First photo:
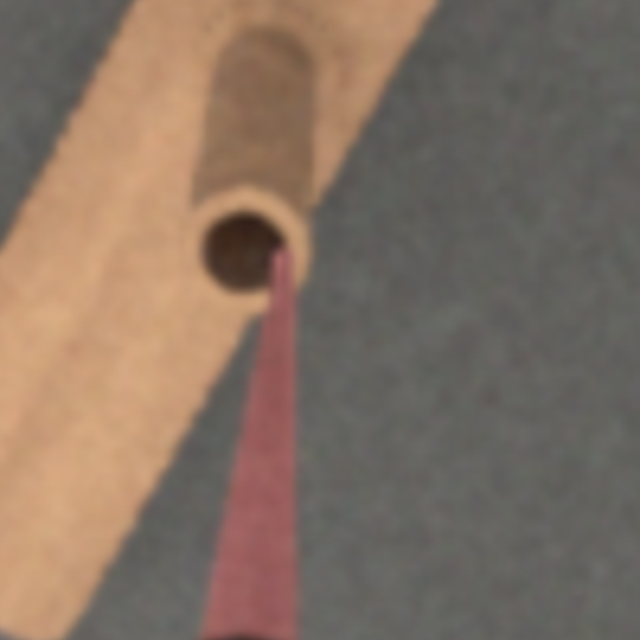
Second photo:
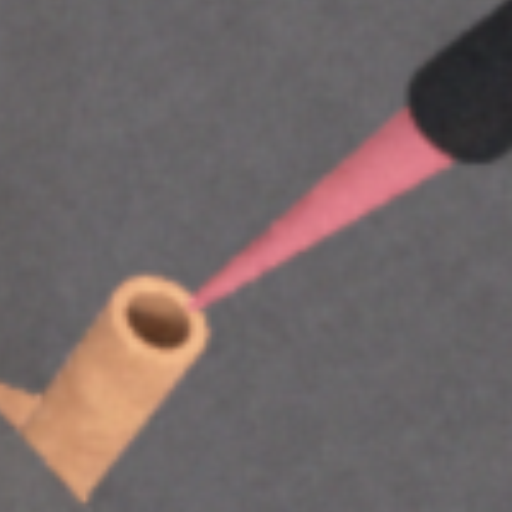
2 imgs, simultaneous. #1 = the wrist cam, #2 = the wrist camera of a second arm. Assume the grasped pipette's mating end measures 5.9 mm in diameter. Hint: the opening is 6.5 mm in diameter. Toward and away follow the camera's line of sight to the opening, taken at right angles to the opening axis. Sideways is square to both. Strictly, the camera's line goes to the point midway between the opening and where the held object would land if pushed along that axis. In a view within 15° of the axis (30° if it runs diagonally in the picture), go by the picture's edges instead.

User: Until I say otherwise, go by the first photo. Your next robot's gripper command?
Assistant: Tilt the grasped pipette's rear end 11° toward the camera, pivoting on its tip. Move the grasped pipette 3.0 mm left and 0.7 mm away from the camera. Then guide it straight in.
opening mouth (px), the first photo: [244, 252]
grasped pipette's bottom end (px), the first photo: [285, 253]
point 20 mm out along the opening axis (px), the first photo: [233, 337]
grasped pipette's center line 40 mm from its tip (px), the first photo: [257, 555]
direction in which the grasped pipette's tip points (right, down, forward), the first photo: [0.07, -0.52, 0.85]
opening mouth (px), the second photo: [158, 320]
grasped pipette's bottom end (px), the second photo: [191, 306]
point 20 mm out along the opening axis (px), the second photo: [232, 221]
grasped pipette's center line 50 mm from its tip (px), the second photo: [431, 132]
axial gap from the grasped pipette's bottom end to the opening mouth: 1.6 mm
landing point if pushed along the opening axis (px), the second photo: [185, 313]
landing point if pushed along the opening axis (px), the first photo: [286, 247]
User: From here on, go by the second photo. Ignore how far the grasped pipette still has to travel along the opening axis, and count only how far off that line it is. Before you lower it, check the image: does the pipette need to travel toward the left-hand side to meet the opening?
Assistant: Yes
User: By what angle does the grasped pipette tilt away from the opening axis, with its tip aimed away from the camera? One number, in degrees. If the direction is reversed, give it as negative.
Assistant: 8
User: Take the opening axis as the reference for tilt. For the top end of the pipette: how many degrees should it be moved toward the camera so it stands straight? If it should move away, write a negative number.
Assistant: -8°
